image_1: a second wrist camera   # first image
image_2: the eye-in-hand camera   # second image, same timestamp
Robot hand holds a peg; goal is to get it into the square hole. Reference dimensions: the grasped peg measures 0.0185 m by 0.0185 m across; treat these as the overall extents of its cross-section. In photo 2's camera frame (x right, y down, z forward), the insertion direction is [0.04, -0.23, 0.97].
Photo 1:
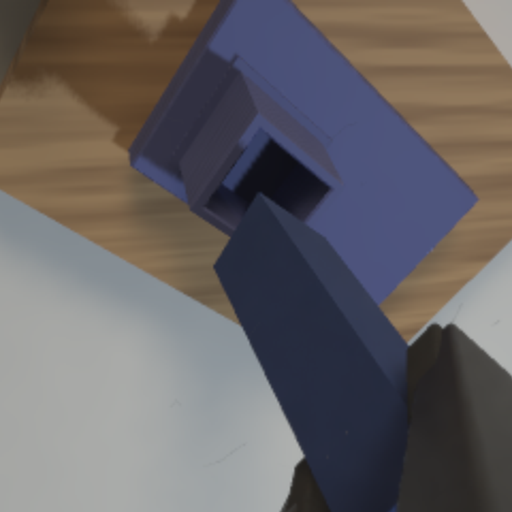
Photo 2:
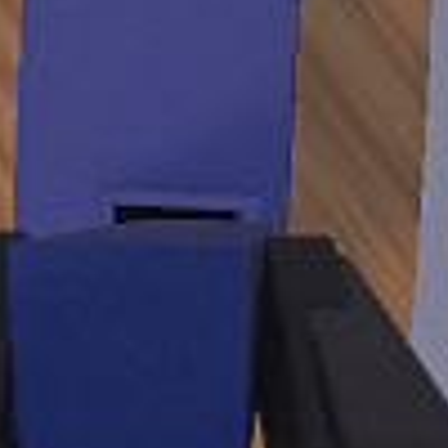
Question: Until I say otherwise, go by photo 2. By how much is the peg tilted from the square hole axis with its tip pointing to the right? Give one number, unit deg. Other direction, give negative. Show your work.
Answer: Tip at (211, 281)
50 mm back along its center line: (176, 315)
If it were straight, that would be at (239, 323)
The difference has a component of 63.0 px to the left
At about 9.29 px/mm, that's 63.0 / 9.29 = 6.8 mm
Its rear end leans asin(6.8 / 50) = 8° that way, so its tip points to the right
Answer: +8
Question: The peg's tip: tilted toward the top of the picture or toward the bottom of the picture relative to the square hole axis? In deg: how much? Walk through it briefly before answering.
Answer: Tip at (211, 281)
50 mm back along its center line: (176, 315)
If it were straight, that would be at (239, 323)
The difference has a component of 6.1 px toward the top of the picture
At about 9.23 px/mm, that's 6.1 / 9.23 = 0.7 mm
Its rear end leans asin(0.7 / 50) = 1° that way, so its tip points toward the bottom of the picture
Answer: 1° down
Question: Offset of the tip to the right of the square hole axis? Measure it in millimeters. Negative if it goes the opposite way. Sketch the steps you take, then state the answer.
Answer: Tip at (211, 281), square hole at (176, 271)
Gap along the axis ≈ 16.2 mm
Pushed straight in, it lands at (204, 272)
Its miss has a component of 28.5 px to the right
Scale that way ≈ 6.06 px/mm
Offset = 28.5 / 6.06 = 4.7 mm
Answer: +4.7
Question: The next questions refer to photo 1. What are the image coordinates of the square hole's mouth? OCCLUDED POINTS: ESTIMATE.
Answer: (269, 198)
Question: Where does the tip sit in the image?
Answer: (270, 251)
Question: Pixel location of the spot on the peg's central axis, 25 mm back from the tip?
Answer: (304, 306)
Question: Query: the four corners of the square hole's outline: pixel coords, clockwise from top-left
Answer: (260, 130), (331, 189), (276, 257), (205, 208)
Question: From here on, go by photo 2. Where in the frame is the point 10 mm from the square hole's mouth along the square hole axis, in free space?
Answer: (178, 276)
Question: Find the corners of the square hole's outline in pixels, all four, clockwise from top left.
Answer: (115, 204), (243, 212), (235, 338), (109, 331)
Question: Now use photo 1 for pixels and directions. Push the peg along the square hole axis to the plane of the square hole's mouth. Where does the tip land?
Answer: (257, 214)
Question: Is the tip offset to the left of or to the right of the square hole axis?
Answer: left
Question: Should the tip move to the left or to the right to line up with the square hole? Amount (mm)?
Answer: 3.9 mm right
